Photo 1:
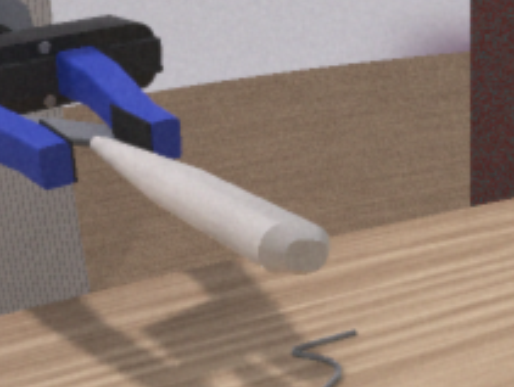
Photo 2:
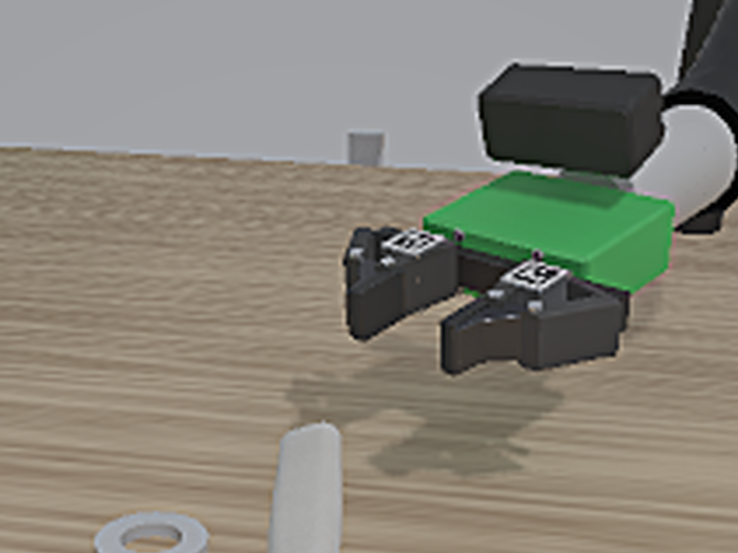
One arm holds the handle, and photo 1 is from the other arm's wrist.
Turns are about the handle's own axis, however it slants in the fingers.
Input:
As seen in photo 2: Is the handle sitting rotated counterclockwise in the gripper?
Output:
Yes

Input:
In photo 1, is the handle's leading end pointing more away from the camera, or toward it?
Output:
Toward

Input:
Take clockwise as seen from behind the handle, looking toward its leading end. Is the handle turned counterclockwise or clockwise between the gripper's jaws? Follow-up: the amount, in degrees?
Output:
Counterclockwise, 18 degrees
